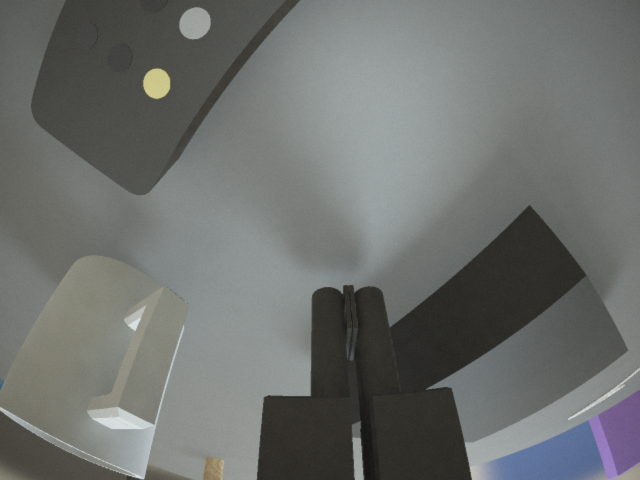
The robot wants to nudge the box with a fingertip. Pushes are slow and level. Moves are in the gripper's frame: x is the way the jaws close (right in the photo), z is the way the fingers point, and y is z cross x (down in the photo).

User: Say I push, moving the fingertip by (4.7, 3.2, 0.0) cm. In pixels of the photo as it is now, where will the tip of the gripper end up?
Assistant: (442, 341)

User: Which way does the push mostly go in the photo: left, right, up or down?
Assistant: right

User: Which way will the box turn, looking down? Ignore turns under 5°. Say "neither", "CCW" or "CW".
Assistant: neither

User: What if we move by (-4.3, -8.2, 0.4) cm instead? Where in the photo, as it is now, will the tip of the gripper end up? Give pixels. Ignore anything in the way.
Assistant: (184, 62)
